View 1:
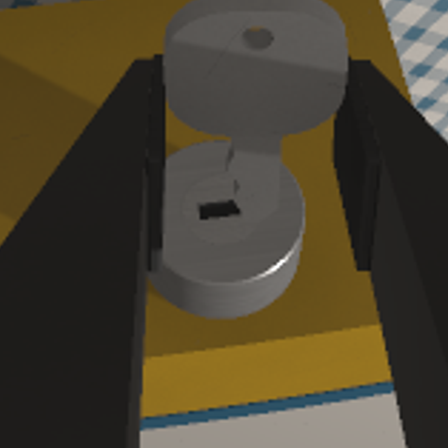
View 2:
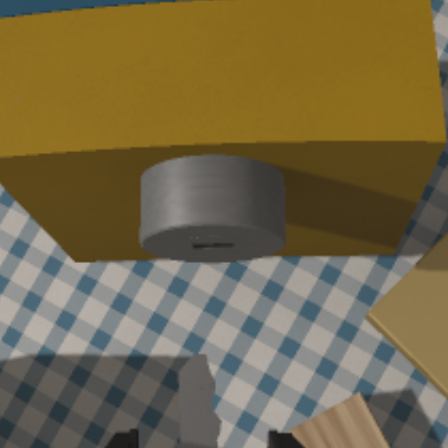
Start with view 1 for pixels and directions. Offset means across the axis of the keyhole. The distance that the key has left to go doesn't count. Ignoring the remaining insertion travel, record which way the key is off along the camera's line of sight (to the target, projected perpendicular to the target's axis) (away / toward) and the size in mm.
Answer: Toward, 14 mm
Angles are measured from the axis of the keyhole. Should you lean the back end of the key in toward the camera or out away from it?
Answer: toward
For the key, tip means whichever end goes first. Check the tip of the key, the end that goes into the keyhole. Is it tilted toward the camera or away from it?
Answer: Toward the camera
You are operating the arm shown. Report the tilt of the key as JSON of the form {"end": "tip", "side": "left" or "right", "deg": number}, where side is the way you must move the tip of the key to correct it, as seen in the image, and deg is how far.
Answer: {"end": "tip", "side": "left", "deg": 2}
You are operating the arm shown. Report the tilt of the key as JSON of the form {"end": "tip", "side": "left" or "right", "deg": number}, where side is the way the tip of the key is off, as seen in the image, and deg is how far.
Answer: {"end": "tip", "side": "right", "deg": 2}
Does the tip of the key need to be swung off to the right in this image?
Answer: No.
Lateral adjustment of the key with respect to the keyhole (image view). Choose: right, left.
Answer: Left
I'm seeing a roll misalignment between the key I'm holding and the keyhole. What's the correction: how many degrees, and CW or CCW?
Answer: 8° CCW
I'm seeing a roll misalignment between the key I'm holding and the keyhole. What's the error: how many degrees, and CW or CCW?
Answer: 8° CW
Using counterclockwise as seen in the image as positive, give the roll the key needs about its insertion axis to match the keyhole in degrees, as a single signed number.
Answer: 8
